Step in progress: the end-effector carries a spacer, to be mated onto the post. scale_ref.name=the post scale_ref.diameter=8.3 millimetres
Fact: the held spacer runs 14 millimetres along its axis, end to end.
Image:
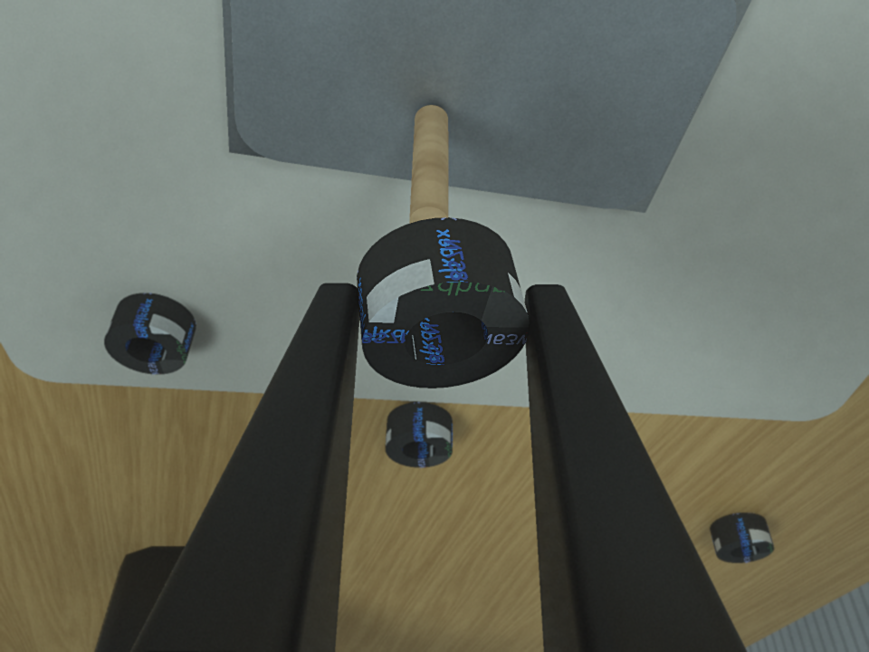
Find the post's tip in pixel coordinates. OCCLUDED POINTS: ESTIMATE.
(428, 228)
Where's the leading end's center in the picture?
(435, 275)
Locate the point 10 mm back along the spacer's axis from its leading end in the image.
(443, 319)
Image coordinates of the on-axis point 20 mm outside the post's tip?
(426, 297)
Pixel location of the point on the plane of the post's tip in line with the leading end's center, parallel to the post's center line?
(436, 176)
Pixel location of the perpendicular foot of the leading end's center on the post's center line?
(426, 326)
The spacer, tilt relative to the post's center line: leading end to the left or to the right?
Left
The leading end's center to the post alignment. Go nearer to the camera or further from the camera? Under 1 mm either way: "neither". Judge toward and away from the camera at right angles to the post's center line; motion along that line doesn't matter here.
Further
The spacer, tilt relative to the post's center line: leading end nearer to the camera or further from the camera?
Nearer
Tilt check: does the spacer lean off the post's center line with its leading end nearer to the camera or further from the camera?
Nearer
